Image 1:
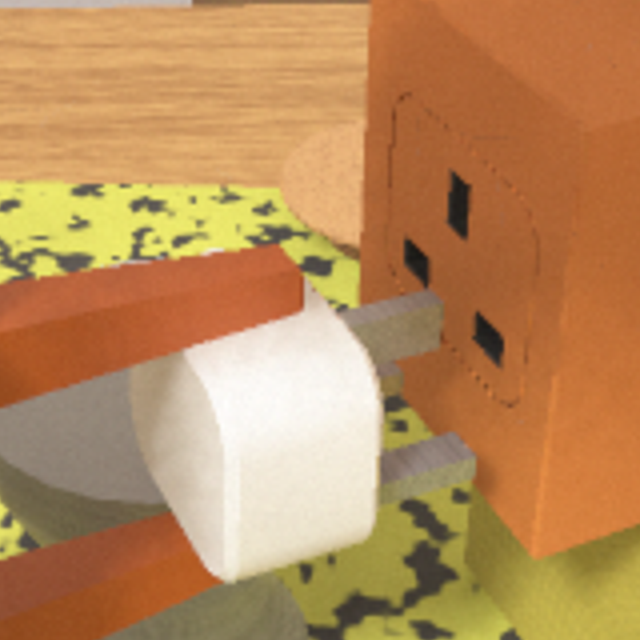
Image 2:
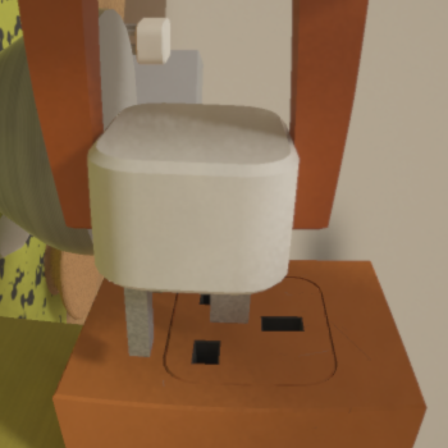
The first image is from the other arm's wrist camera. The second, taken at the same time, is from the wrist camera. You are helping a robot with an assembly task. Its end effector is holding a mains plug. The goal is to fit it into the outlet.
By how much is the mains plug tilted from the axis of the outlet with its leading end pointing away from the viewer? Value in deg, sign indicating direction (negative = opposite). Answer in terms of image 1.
1
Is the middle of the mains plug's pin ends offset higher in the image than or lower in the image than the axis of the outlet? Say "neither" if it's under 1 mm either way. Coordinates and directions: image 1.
lower
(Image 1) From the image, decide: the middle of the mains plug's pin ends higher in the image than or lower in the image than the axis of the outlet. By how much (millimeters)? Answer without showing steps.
15 mm lower
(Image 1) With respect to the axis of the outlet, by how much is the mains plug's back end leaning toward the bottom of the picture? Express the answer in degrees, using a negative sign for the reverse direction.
-1
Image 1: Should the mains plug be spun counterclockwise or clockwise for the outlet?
Clockwise
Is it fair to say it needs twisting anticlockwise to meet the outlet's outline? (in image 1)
No
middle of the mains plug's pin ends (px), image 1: (434, 359)
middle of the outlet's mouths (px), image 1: (455, 248)
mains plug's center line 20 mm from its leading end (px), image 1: (312, 392)
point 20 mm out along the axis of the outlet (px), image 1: (335, 279)
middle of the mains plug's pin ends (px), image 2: (193, 317)
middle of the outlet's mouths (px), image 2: (250, 323)
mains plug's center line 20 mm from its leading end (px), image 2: (194, 234)
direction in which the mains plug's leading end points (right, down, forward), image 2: [-0.04, 0.93, 0.37]
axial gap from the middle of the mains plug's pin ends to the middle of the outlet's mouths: 8 mm
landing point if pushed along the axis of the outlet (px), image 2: (194, 345)
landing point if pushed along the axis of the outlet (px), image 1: (480, 346)
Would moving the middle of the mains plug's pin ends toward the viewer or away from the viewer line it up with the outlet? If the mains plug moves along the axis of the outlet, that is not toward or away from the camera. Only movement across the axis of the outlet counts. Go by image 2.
away
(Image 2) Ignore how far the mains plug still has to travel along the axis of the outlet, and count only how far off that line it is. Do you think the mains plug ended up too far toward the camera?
Yes
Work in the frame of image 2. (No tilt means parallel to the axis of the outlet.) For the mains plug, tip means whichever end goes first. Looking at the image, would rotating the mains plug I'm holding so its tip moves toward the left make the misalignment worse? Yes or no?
Yes
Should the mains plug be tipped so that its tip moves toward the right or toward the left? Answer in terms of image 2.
Its tip should move toward the right.
